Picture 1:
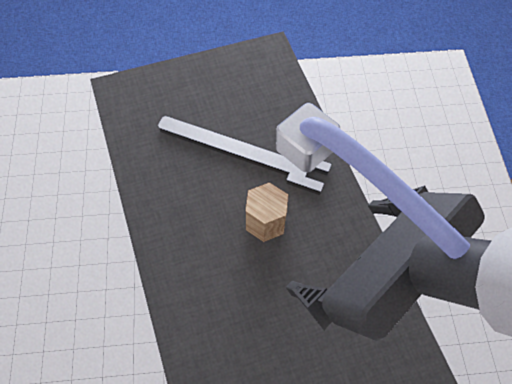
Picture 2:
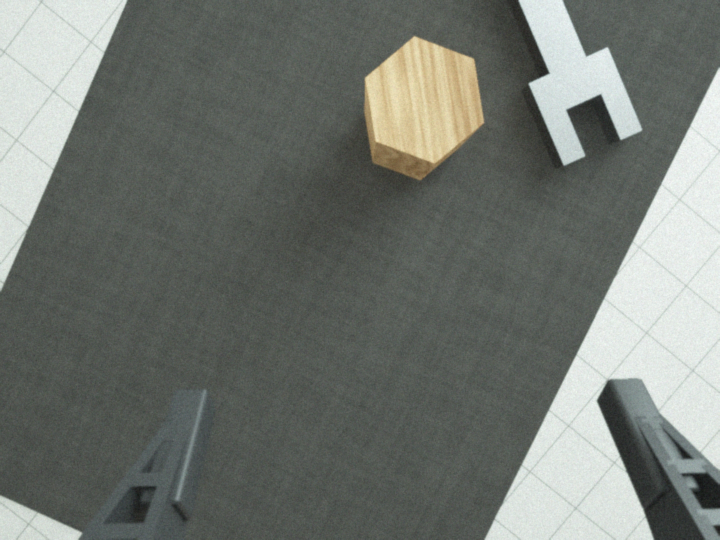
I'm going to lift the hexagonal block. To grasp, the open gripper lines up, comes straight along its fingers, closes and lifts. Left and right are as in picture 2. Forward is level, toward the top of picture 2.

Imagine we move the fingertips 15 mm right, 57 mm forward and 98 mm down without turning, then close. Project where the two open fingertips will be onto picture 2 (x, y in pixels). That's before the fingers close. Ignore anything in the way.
(312, 201) and (527, 196)

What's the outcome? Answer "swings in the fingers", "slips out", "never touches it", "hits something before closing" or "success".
never touches it

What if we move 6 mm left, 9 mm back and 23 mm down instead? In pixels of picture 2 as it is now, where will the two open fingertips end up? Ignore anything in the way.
(216, 406) and (539, 398)

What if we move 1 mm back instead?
(212, 402) and (600, 392)

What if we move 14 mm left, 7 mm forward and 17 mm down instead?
(183, 355) and (522, 346)

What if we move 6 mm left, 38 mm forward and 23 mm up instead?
(143, 241) and (635, 228)

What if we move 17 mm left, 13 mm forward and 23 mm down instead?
(178, 329) and (503, 321)

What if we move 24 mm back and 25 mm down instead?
(240, 451) and (556, 444)

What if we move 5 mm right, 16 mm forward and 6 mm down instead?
(240, 330) and (611, 320)
